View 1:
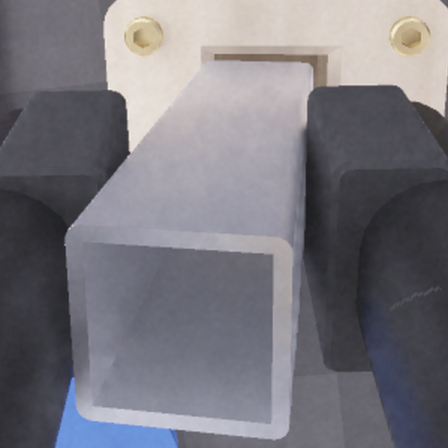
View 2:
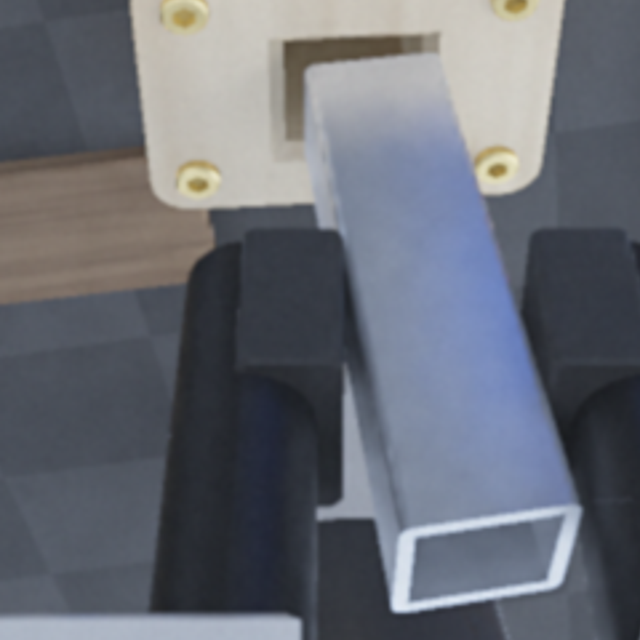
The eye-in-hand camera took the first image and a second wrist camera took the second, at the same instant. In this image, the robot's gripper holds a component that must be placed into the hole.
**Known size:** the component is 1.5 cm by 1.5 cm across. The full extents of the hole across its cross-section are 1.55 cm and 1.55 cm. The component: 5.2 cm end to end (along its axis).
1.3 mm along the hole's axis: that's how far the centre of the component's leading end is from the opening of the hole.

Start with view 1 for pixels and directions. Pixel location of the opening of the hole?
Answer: (270,111)
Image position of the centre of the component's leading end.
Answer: (256,115)
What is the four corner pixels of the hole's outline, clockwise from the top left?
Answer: (213,57), (329,57), (325,163), (215,162)
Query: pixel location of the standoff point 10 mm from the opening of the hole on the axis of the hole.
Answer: (271,139)
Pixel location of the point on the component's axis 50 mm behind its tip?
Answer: (184,315)
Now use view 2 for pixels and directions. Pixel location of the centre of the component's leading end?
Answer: (371,106)
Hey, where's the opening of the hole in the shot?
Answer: (353,99)
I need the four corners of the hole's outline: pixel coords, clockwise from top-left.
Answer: (283,49), (425,43), (418,145), (285,151)
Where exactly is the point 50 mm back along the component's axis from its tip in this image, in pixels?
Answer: (477,534)
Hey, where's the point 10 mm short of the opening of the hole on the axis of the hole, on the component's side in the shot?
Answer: (361,162)
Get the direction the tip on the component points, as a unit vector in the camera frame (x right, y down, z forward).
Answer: [-0.16, -0.67, 0.73]
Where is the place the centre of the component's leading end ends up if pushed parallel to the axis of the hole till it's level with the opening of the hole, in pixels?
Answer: (369,98)
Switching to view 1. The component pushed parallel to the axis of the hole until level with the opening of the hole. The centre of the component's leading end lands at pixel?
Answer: (256,111)
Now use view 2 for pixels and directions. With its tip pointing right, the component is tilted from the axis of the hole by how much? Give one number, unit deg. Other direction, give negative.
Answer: -5
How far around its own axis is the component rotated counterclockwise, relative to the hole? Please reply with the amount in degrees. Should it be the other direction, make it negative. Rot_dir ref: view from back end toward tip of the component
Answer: 0
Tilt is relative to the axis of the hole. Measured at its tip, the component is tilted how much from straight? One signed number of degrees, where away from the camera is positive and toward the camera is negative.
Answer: -5°
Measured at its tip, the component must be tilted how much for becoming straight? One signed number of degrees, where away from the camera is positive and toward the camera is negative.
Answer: +5°
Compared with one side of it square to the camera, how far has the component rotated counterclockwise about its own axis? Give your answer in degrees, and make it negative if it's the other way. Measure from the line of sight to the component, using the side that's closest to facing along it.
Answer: -11
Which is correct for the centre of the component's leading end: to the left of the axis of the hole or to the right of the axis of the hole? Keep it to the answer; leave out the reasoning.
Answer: right
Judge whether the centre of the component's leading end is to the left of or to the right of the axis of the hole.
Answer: right
